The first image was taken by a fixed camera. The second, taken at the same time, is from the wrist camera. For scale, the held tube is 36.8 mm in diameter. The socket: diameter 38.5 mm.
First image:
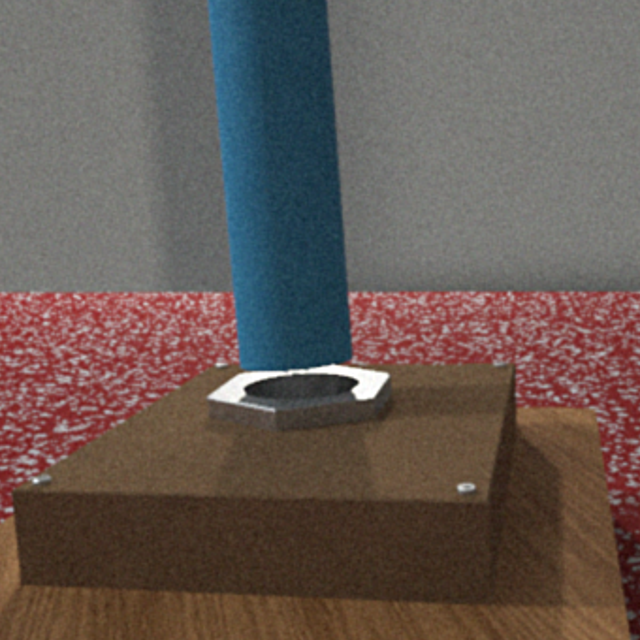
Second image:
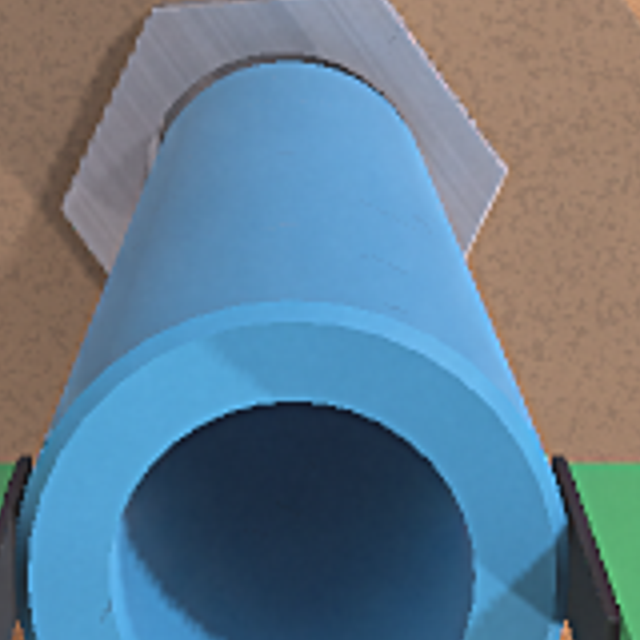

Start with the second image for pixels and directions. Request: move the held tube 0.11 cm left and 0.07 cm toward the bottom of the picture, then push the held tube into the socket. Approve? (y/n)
Yes. It's already straight, so go ahead.
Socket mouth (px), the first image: (301, 385)
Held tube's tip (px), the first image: (296, 360)
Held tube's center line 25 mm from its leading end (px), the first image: (290, 284)
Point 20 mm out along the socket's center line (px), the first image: (298, 324)
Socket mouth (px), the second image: (282, 191)
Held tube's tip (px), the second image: (288, 198)
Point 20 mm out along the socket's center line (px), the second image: (277, 222)
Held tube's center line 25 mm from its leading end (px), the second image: (289, 239)
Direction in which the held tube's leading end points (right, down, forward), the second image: [0.00, -0.10, 0.99]
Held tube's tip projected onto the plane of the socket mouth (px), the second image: (290, 186)
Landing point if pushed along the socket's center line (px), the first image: (298, 385)
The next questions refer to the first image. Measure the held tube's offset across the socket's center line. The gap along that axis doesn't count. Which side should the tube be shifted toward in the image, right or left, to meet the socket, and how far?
Right, 1.2 mm
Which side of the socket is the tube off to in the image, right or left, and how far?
Left, 1.2 mm
